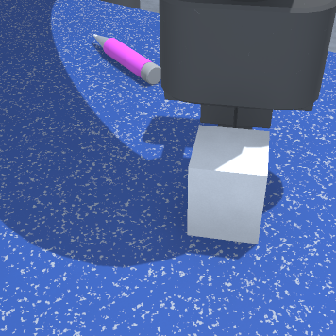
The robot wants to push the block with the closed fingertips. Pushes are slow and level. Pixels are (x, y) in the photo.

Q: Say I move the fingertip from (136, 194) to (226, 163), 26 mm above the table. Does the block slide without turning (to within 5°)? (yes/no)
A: no
